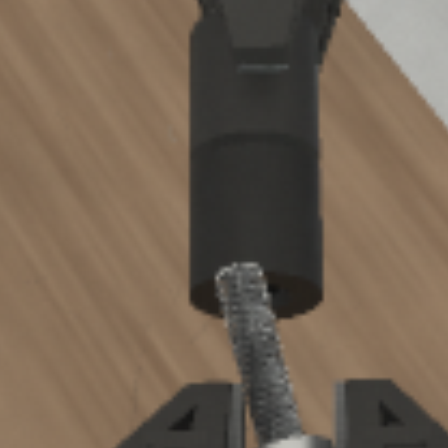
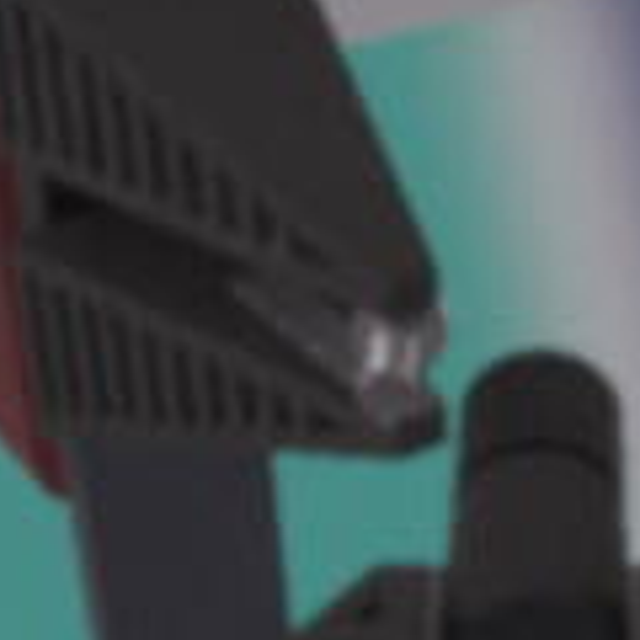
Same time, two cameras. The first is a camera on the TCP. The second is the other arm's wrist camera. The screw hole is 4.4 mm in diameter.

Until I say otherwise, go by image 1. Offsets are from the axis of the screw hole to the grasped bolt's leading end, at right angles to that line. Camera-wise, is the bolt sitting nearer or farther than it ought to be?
nearer
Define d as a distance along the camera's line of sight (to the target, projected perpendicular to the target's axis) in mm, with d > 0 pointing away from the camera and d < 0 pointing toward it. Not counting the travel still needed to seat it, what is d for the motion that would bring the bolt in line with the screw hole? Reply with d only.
11.2
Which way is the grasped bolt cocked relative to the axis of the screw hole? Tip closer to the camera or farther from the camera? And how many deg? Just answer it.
2° farther
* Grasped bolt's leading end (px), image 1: [237, 273]
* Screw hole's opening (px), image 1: [256, 297]
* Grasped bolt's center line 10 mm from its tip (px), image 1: [266, 385]
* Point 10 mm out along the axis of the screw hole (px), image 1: [256, 406]
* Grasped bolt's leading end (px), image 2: [385, 393]
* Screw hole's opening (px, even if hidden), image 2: [541, 419]
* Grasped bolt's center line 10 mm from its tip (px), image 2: [395, 353]
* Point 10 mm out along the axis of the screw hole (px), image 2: [543, 349]
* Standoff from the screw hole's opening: 2.3 mm
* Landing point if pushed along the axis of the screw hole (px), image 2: [383, 410]
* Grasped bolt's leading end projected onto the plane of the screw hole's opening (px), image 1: [237, 246]
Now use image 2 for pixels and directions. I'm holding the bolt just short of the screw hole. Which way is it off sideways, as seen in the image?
Left.
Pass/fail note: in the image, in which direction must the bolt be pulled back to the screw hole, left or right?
Right
